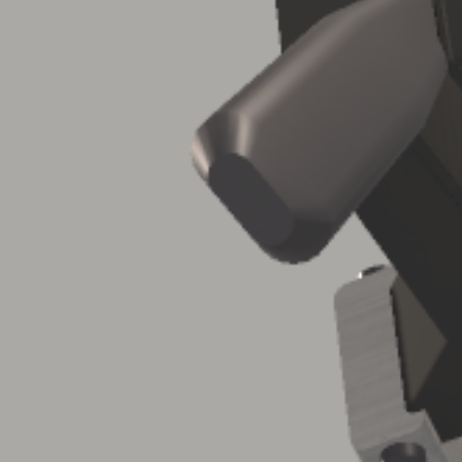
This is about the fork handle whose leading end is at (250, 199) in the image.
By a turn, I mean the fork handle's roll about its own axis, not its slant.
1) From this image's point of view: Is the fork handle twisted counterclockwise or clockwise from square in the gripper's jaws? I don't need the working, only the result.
counterclockwise
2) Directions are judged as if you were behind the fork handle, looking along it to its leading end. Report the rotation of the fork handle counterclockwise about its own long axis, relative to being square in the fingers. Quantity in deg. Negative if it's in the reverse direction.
-17
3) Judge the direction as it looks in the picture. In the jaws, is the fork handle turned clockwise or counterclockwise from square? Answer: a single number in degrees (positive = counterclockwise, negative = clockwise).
17
